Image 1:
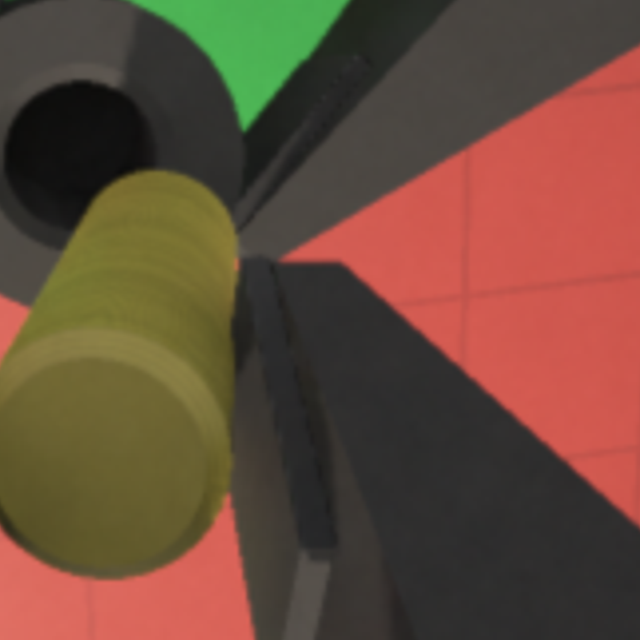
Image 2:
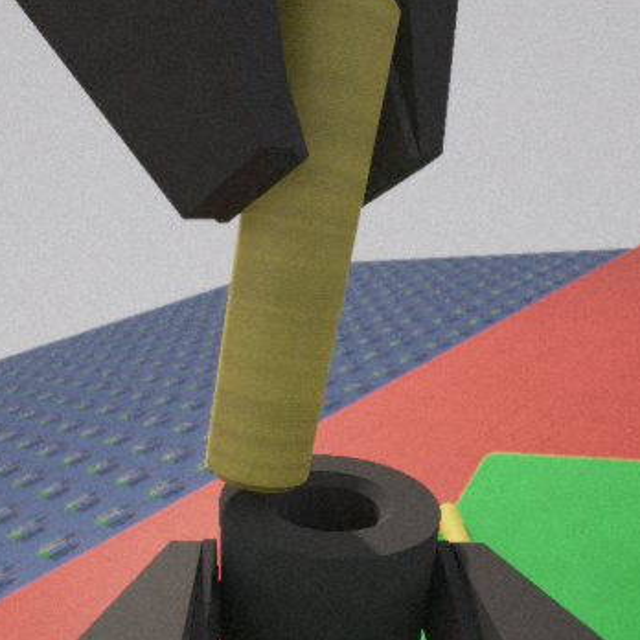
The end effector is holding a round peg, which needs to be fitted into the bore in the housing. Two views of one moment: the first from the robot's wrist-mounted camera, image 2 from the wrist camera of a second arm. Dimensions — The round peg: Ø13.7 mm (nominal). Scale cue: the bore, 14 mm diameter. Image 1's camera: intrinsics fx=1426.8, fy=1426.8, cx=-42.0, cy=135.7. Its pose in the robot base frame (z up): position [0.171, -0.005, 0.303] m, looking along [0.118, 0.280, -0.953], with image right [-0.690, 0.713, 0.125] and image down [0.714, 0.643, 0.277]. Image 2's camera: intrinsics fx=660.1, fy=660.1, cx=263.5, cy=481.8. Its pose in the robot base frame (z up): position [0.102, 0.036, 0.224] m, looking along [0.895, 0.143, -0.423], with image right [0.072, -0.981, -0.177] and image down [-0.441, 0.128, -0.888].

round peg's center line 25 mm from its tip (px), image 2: (288, 283)
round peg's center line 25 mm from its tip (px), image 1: (137, 316)

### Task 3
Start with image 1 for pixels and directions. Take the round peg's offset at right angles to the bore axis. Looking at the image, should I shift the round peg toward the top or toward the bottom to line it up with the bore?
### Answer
Shift it toward the top of the image.
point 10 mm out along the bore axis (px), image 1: (88, 177)
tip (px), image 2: (255, 476)
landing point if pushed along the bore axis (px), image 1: (155, 239)
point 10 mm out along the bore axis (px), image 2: (334, 428)

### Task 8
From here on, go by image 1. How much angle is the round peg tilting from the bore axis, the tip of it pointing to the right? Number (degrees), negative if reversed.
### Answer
9.9
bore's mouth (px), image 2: (329, 498)
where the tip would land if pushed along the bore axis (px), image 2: (254, 492)
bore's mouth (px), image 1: (81, 158)
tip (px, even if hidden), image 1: (158, 245)
